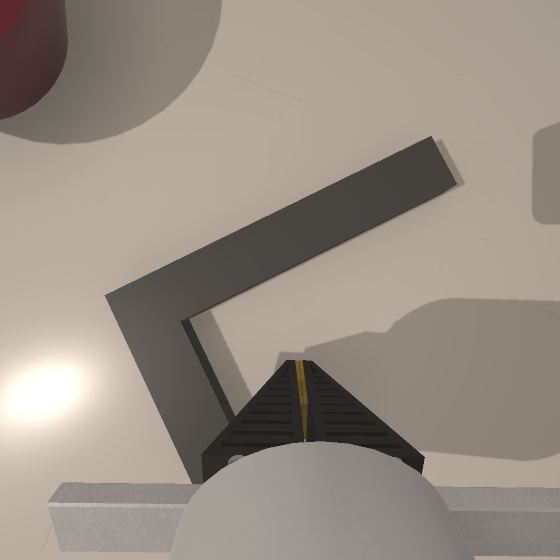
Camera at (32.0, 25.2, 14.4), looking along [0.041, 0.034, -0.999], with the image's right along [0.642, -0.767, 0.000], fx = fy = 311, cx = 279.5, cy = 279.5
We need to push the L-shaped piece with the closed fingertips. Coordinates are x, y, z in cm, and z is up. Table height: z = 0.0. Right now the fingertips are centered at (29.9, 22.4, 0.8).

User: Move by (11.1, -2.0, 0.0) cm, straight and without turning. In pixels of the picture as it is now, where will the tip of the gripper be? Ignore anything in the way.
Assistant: (494, 211)

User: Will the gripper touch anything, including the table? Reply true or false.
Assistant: false
